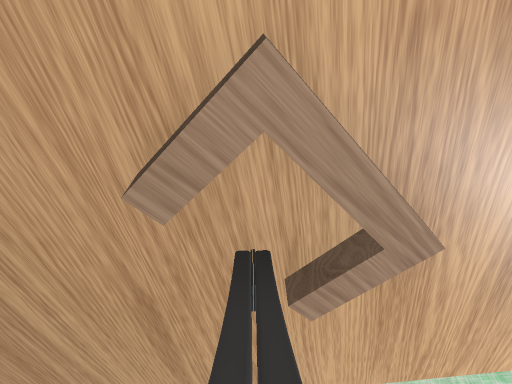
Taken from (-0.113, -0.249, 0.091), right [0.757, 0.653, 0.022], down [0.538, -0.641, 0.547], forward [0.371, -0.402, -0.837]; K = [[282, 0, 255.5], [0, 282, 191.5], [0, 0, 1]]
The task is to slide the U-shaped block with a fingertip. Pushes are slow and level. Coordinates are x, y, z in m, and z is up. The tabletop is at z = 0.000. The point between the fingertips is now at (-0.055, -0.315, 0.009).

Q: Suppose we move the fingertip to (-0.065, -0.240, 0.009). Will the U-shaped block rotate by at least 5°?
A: No.
